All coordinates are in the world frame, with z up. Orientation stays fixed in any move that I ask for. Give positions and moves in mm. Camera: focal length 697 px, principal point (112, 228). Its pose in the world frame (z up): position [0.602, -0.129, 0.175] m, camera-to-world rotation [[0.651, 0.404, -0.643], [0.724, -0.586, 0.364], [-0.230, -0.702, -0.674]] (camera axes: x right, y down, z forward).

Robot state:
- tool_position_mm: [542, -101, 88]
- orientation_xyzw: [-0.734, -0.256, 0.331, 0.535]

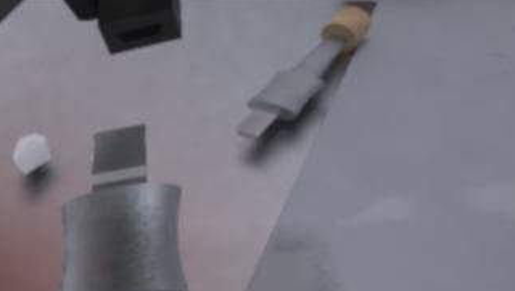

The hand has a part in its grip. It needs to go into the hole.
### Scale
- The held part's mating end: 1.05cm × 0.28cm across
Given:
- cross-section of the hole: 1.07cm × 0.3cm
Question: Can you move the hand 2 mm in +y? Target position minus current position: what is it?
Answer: [0, 2, 0]

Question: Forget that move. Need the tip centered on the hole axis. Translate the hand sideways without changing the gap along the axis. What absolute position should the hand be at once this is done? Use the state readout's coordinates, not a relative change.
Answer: [545, -98, 90]
